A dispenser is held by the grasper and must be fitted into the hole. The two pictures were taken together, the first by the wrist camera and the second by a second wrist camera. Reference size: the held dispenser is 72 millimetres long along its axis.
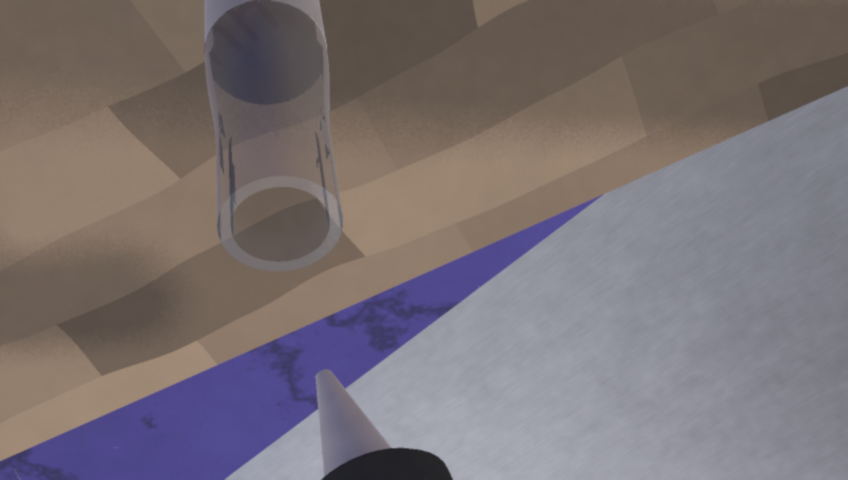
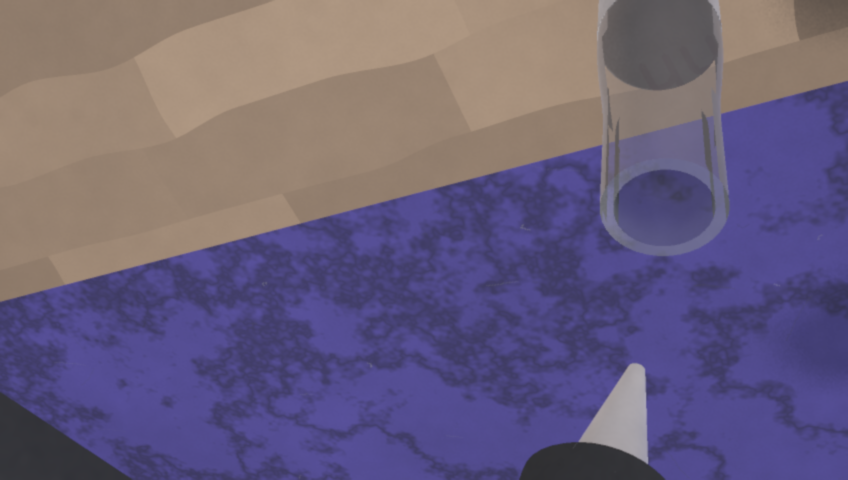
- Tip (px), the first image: [323, 375]
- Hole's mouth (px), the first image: [280, 225]
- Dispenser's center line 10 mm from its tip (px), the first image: [345, 429]
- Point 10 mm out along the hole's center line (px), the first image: [284, 267]
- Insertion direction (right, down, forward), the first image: [-0.16, -0.66, 0.73]
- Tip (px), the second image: [636, 369]
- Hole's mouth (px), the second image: [663, 209]
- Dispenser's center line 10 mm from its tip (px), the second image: [621, 424]
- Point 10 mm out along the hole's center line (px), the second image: [665, 250]
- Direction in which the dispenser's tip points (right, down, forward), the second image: [0.34, -0.63, 0.70]
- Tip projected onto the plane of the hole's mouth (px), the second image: [636, 211]
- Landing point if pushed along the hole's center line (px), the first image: [306, 217]
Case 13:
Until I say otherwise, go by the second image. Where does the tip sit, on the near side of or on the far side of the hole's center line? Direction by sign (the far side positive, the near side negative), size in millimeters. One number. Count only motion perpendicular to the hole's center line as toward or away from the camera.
0.4
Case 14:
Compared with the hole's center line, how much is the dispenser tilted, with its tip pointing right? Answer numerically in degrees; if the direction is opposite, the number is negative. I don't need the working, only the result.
11
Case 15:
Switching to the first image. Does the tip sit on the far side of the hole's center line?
No
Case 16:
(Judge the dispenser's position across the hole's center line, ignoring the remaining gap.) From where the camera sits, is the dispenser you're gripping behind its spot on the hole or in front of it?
In front
